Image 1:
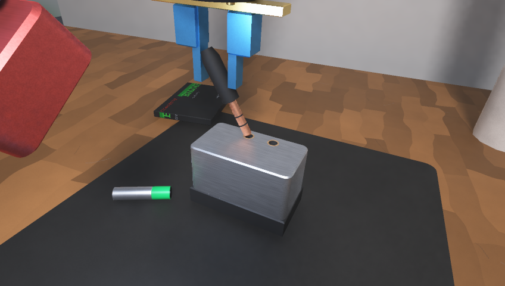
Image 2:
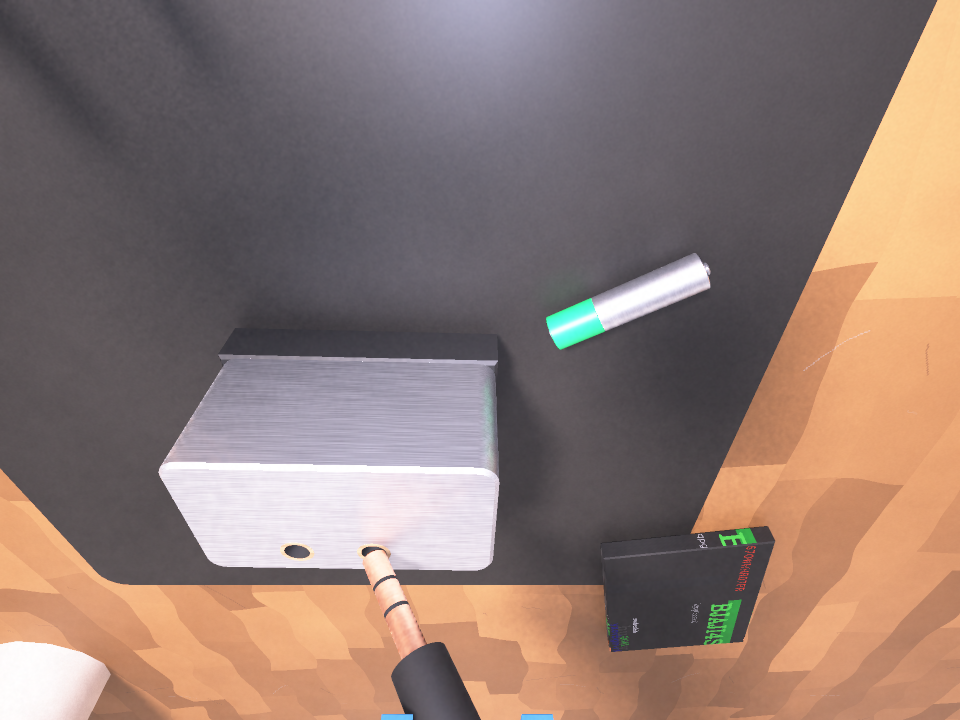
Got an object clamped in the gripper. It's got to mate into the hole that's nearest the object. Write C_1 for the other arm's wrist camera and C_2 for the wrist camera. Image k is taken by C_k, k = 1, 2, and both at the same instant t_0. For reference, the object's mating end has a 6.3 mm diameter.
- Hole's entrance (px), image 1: (248, 135)
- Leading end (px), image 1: (248, 135)
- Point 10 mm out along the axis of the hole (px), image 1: (249, 124)
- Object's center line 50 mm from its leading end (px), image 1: (219, 75)
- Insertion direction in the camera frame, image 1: [-0.06, 0.85, 0.52]
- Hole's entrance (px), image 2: (373, 552)
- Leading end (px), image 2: (372, 555)
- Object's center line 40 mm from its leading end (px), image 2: (438, 707)
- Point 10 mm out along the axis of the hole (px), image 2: (367, 589)
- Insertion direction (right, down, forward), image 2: [0.00, -0.63, 0.78]
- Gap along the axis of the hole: 1.2 mm
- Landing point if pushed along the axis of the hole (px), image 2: (373, 551)
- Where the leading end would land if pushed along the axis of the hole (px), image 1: (248, 136)
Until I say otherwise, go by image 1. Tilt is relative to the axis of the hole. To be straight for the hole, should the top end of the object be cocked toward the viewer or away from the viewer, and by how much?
Toward the viewer, 11°
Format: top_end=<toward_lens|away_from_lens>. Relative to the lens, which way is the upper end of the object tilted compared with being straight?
top_end=away_from_lens
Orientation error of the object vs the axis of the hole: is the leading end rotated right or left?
Right
